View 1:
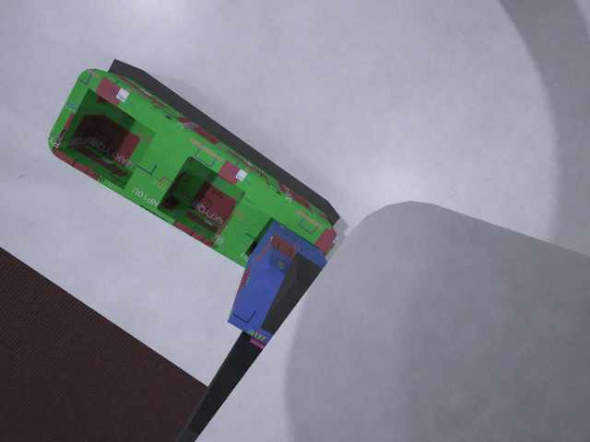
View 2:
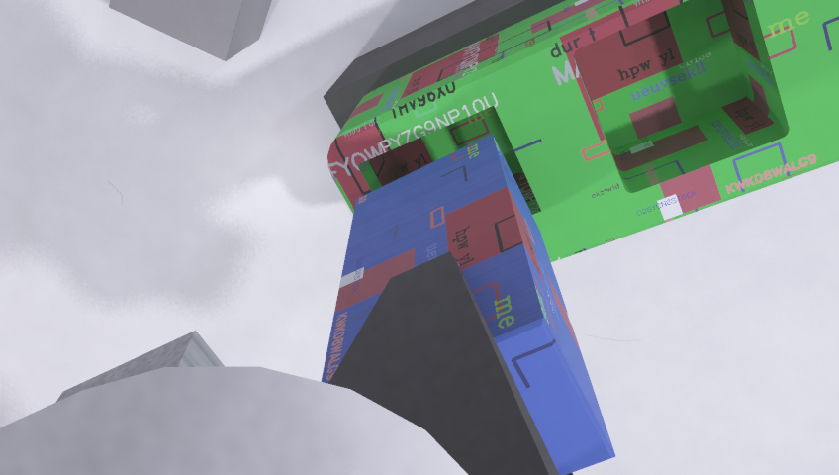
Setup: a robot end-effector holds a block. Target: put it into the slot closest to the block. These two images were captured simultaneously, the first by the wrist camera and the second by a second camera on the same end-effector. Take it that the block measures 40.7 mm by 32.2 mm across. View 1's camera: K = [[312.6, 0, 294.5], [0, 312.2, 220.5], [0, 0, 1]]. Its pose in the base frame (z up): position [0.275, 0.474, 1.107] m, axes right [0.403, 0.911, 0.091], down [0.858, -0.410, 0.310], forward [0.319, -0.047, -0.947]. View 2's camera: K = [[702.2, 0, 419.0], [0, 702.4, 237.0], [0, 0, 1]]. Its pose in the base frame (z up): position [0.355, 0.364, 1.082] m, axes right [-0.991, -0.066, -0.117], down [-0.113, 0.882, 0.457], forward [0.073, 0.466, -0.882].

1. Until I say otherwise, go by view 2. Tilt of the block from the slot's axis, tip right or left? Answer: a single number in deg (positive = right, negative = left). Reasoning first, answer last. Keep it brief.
Tip at (449, 214)
20 mm back along its center line: (452, 248)
If it were straight, that would be at (443, 248)
The difference has a component of 9.2 px right
At about 3.98 px/mm, that's 9.2 / 3.98 = 2.3 mm
Its rear end leans asin(2.3 / 20) = 7° that way, so its tip points left
So: -7

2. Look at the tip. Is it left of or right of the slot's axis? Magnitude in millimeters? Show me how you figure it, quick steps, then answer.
Tip at (449, 214), slot at (449, 188)
Gap along the axis ≈ 11.1 mm
Pushed straight in, it lands at (452, 198)
Its miss has a component of 5.0 px right
Scale that way ≈ 3.46 px/mm
Offset = 5.0 / 3.46 = 1.4 mm
So: right, 1.4 mm

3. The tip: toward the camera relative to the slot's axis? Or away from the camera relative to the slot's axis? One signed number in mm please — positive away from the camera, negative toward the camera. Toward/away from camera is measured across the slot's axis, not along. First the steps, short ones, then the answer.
View 2: tip at (449, 214), slot at (449, 188)
View 1: tip at (285, 254), slot at (281, 251)
Let g be the gap along the axis, d the offset away from view 2's camera, and s the offset to the right in view 2
s ≈ 1.4 mm
In view 2 it looks 7.1 mm out along the axis: 0.4 g + 0.92 d - 0.01 s = 7.1
In view 1 it looks 2.6 mm out along the axis: 0.4 g - 0.2 d - 0.89 s = 2.6
Solving: g = 11.1 mm, d = 2.9 mm
So: 2.9

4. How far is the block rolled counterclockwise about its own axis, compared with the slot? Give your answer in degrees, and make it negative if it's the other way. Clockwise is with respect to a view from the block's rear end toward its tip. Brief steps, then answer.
Across its tip, its midline runs from (386, 243) to (514, 184)
Matched to the slot, that would run from (386, 242) to (514, 185)
So it's rolled about 1° counterclockwise
So: 1

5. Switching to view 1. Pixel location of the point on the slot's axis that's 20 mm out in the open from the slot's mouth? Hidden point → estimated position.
(283, 263)

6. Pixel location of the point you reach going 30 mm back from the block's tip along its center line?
(286, 269)

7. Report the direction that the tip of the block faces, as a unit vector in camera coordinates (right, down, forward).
[-0.04, -0.21, 0.98]

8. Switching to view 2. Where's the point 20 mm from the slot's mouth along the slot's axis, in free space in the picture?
(443, 218)

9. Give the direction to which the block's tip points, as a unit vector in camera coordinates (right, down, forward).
[0.00, -0.46, 0.89]

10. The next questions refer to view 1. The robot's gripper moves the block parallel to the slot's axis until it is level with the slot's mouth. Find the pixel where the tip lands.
(285, 248)

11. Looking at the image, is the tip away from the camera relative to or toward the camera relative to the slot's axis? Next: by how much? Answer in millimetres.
toward, 2.0 mm

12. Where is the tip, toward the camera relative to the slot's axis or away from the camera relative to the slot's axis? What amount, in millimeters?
toward, 2.0 mm

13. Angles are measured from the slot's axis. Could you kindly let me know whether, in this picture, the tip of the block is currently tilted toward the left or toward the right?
The tip is tilted toward the right.

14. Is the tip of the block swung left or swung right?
It's swung right.
